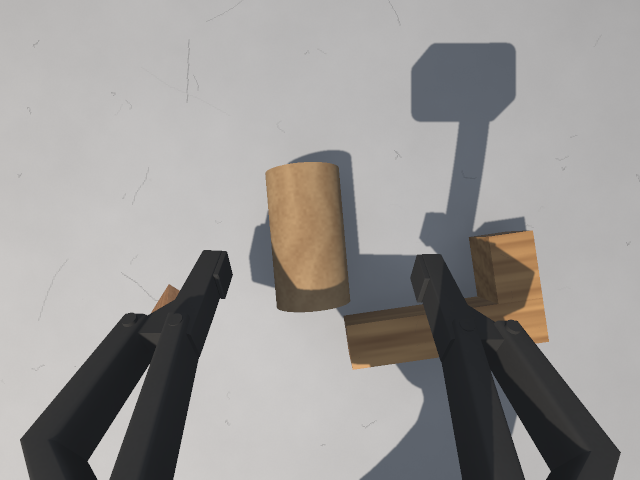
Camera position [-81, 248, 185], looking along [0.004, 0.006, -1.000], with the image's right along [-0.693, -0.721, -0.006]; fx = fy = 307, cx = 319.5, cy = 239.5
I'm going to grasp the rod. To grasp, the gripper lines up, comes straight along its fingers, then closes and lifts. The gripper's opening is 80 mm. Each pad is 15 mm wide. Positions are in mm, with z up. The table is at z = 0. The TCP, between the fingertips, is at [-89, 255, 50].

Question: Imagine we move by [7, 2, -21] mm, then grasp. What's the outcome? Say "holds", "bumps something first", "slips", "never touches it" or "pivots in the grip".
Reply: holds

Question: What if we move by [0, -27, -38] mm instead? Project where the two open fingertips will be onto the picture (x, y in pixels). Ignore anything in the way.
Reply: [285, 224] and [427, 226]

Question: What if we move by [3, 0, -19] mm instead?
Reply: [236, 255] and [397, 257]

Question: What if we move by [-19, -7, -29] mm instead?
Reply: [281, 276] and [431, 278]

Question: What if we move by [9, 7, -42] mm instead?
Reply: [232, 254] and [370, 256]

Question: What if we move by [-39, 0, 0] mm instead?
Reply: [291, 326] and [474, 329]
